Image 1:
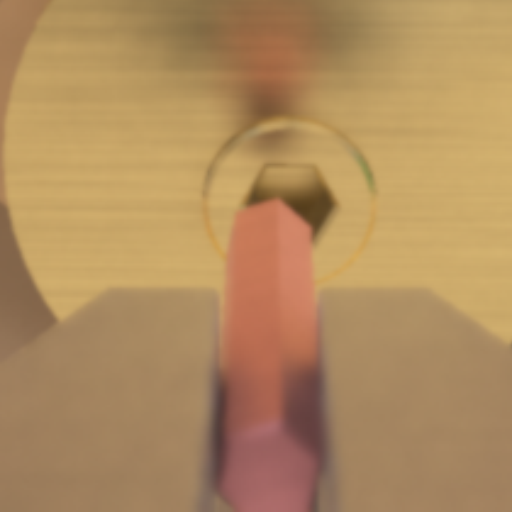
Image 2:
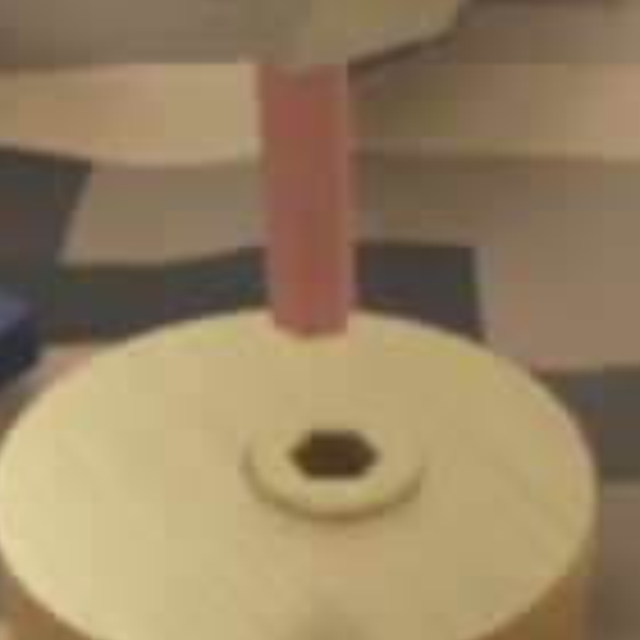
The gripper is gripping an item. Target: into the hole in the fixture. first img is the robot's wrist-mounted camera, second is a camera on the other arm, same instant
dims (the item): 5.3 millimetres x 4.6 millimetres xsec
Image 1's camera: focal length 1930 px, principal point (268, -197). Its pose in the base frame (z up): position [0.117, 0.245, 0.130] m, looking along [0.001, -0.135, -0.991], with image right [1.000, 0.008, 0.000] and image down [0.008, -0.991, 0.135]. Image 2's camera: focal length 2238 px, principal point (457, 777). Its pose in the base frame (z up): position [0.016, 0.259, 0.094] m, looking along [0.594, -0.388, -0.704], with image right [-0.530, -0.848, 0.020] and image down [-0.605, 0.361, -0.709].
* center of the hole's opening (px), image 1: (289, 207)
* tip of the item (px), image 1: (268, 238)
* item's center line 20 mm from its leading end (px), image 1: (268, 376)
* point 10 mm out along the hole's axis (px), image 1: (291, 262)
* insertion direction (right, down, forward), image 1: [0.00, -0.13, 0.99]
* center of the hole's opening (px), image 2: (334, 451)
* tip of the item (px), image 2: (312, 321)
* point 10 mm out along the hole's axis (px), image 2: (331, 320)
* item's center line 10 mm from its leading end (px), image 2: (306, 173)
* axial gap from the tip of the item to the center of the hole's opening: 11.4 mm
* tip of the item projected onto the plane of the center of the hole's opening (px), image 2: (317, 473)
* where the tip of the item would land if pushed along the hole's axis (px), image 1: (268, 176)
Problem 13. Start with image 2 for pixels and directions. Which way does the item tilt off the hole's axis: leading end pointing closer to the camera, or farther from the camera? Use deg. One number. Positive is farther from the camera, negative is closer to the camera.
0
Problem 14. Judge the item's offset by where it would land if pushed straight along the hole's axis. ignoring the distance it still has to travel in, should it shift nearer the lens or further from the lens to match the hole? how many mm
further from the lens, 2.3 mm
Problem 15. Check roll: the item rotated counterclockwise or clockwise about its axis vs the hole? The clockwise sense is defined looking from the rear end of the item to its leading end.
counterclockwise
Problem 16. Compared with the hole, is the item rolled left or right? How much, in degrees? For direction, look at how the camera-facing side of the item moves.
18 degrees right
